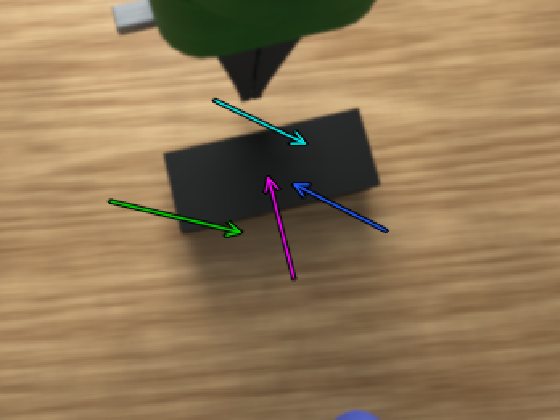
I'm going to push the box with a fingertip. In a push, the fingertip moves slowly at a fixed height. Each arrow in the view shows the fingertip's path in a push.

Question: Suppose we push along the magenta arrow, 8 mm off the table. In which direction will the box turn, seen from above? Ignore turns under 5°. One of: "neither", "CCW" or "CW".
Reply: neither

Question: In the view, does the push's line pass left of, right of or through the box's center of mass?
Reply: Through it

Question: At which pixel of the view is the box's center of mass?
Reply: (269, 173)

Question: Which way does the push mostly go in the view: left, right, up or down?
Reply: up

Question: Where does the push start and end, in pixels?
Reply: From (293, 278) to (268, 178)
